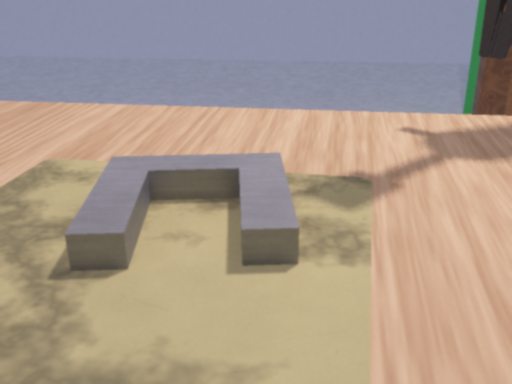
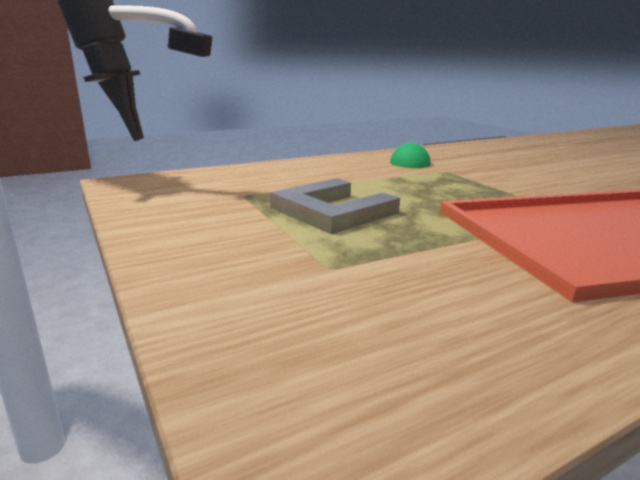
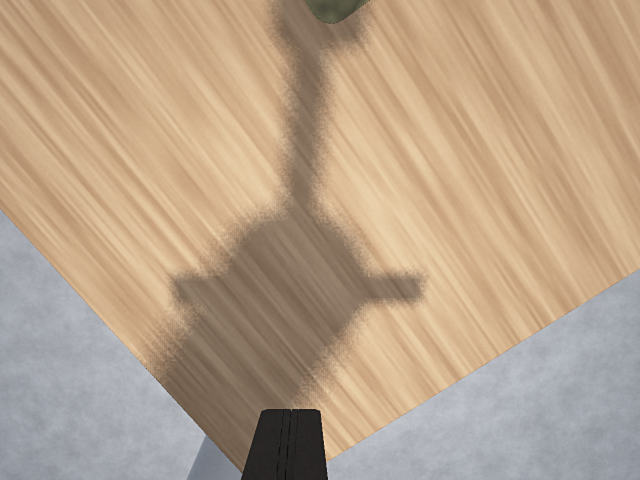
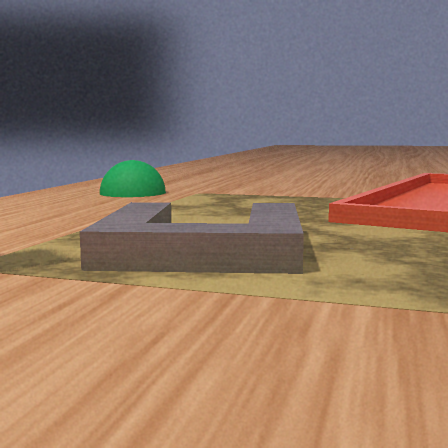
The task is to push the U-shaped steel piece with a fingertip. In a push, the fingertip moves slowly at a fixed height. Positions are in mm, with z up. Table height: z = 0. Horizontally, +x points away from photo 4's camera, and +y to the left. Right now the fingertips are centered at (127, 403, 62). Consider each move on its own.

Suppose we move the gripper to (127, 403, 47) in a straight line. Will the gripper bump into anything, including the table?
No.

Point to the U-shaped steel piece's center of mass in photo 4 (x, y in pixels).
(201, 234)

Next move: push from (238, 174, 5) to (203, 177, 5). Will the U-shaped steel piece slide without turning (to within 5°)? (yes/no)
yes

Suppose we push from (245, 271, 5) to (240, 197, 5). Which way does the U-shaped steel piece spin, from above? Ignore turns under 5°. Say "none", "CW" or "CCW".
none

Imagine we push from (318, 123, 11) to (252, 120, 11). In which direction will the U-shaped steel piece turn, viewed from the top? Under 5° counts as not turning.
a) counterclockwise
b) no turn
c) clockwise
c

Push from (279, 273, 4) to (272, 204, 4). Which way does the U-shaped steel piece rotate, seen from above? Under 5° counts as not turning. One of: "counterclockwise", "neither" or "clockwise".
clockwise

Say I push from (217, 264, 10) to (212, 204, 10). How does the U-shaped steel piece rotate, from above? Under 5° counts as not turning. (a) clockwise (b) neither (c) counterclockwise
c
